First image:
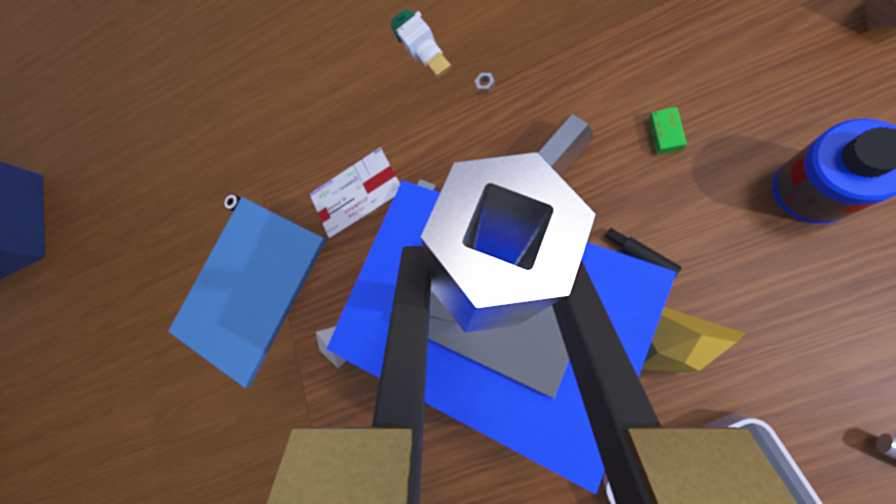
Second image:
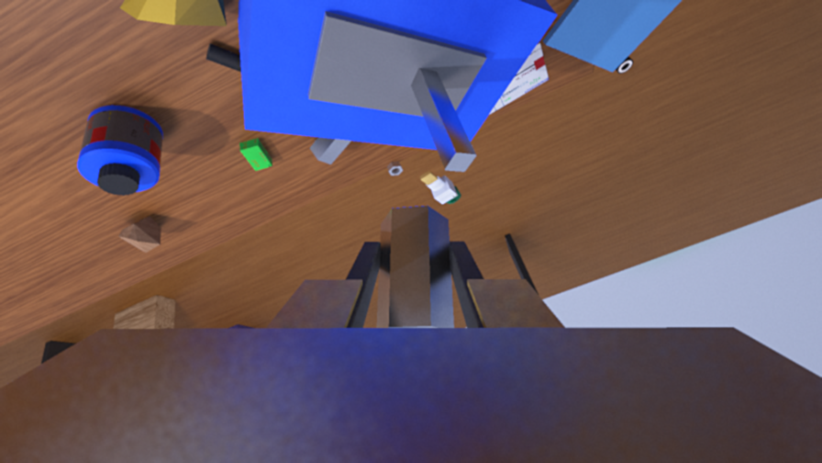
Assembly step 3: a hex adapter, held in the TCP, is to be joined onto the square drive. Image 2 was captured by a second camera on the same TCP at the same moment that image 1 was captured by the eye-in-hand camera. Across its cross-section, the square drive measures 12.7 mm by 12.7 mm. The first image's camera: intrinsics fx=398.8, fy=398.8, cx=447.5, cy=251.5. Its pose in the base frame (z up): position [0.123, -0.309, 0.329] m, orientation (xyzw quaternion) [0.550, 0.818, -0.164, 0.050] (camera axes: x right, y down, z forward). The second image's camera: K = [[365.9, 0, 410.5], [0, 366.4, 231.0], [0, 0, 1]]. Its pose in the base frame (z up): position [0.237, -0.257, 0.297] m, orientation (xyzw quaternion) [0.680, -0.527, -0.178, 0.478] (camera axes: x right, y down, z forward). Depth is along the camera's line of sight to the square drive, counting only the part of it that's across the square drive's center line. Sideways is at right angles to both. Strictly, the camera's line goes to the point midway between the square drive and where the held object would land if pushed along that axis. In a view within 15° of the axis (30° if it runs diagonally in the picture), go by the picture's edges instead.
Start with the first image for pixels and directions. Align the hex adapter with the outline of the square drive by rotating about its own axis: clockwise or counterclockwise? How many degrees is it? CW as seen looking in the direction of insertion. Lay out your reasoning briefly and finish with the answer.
Across its leading end, its midline runs from [442, 266] to [526, 300]
Matched to the square drive, that would run from [442, 265] to [526, 302]
So it's rolled about 2° counterclockwise
So: clockwise, 2°
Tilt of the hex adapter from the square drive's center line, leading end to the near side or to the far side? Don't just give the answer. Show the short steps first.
Leading end at [483, 283]
30 mm back along its center line: [495, 256]
If it were straight, that would be at [460, 264]
The difference has a component of 27.2 px to the near side
At about 4.33 px/mm, that's 27.2 / 4.33 = 6.3 mm
Its rear end leans asin(6.3 / 30) = 12° that way, so its leading end points to the far side
So: far side
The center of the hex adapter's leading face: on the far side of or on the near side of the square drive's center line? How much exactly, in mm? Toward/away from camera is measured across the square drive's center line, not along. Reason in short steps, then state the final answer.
The first image: leading end at [483, 283], square drive at [414, 293]
The second image: leading end at [414, 221], square drive at [460, 162]
Let g be the gap along the axis, d the offset away from the first image's camera, and s the offset downward in the first image
s ≈ -12.7 mm
In the first image it looks -18.5 mm out along the axis: 0.36 g + 0.93 d + 0.11 s = -18.5
In the second image it looks 15.1 mm out along the axis: 0.81 g + 0.43 d - 0.4 s = 15.1
Solving: g = 27.9 mm, d = -29.2 mm
So: near side, 29.2 mm
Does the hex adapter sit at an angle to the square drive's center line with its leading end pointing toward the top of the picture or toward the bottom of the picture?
down
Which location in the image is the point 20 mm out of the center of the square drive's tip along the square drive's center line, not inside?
[393, 286]
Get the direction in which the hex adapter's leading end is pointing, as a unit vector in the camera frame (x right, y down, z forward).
[0.00, 0.28, 0.96]
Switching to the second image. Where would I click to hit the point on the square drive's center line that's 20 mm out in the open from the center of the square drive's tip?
[474, 193]
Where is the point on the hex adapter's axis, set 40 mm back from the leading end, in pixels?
[414, 308]
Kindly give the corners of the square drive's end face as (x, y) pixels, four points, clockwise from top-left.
[456, 152], [477, 154], [464, 171], [444, 170]
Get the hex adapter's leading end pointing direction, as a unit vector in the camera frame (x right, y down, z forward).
[0.00, -0.90, 0.44]
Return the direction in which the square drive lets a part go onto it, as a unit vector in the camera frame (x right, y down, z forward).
[-0.26, -0.84, 0.48]
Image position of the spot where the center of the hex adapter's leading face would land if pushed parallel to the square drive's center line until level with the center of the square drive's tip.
[399, 174]
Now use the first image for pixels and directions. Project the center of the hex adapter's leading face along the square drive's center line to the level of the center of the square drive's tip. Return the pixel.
[497, 294]
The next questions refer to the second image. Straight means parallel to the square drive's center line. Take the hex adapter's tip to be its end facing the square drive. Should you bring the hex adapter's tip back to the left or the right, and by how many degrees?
The left, 16°
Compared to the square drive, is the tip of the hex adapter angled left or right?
Right.
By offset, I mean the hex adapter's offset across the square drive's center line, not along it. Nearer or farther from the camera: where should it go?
farther
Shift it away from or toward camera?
Away
